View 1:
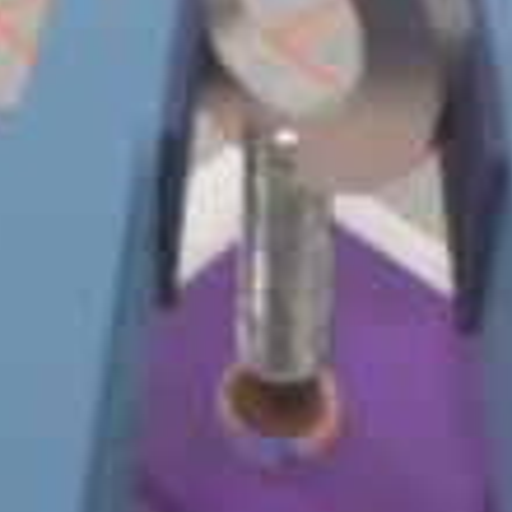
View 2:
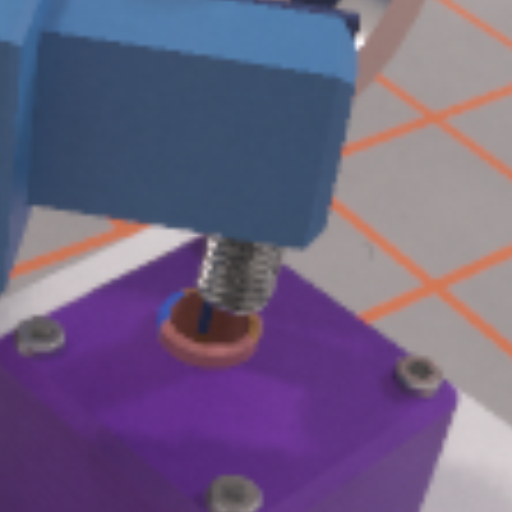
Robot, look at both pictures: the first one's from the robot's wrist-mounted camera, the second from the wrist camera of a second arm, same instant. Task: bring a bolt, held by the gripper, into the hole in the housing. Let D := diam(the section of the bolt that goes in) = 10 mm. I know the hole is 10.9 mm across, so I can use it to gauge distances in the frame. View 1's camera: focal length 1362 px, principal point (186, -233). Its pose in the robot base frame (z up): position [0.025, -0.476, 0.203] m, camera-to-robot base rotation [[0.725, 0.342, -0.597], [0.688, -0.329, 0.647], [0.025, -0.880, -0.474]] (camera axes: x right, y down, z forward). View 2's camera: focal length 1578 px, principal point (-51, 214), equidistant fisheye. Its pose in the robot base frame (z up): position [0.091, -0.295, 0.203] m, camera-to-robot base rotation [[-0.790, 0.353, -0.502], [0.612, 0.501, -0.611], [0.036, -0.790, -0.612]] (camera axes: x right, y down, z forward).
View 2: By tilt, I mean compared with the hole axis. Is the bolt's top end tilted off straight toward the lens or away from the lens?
Away from the lens, 2.0 degrees.
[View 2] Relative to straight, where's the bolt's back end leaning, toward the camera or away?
It's leaning away from the camera.
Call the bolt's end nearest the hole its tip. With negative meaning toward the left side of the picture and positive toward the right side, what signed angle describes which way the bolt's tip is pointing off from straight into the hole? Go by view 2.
-4.9°
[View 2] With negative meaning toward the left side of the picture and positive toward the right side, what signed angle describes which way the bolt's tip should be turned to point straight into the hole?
+4.9°
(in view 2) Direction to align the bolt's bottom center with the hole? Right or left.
Left
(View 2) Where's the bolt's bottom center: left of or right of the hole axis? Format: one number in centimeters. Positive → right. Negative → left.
0.22
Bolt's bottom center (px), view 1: (281, 349)
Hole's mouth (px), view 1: (278, 397)
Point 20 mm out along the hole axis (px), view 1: (289, 272)
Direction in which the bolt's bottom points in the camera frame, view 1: [0.00, 0.92, 0.39]
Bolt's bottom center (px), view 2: (232, 291)
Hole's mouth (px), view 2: (210, 318)
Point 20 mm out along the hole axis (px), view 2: (232, 199)
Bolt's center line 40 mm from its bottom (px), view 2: (310, 30)
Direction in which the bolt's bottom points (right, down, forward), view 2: [-0.13, 0.79, 0.60]
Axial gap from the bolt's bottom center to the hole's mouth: 0.52 cm
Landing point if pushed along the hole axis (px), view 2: (226, 321)
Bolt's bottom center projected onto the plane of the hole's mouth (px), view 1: (278, 380)
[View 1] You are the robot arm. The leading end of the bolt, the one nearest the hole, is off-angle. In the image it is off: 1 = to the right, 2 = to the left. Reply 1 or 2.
1
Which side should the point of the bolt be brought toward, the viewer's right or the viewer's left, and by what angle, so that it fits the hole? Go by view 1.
The viewer's left, 2.2°
